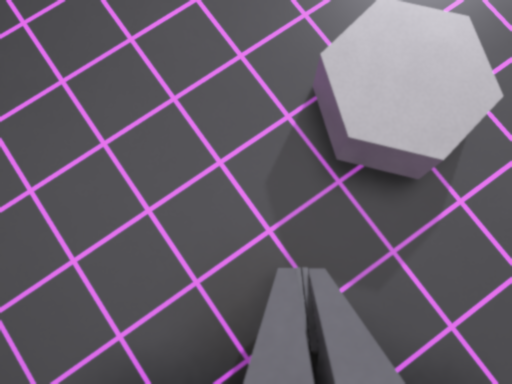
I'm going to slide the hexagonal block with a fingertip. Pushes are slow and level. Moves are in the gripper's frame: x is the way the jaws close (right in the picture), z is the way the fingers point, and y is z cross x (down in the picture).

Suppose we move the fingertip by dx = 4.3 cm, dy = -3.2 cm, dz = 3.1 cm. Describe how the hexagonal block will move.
It slides, and turns counterclockwise by about 40° (seen from above).

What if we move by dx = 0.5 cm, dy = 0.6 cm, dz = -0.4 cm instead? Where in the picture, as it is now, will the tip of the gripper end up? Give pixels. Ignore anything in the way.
(319, 314)
